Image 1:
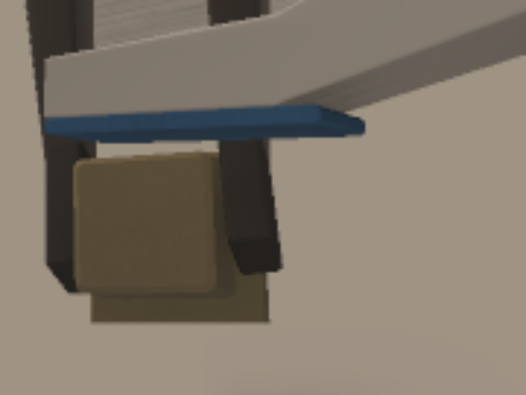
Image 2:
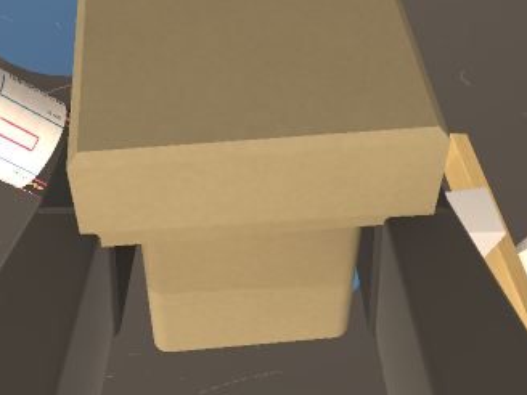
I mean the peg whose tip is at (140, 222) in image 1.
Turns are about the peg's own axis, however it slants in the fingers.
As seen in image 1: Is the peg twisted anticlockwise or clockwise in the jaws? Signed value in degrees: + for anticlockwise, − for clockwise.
-5
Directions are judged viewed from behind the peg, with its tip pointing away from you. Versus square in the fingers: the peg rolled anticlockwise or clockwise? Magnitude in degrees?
5 degrees anticlockwise
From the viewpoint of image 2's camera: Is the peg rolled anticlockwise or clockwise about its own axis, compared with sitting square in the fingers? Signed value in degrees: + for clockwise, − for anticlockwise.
-5
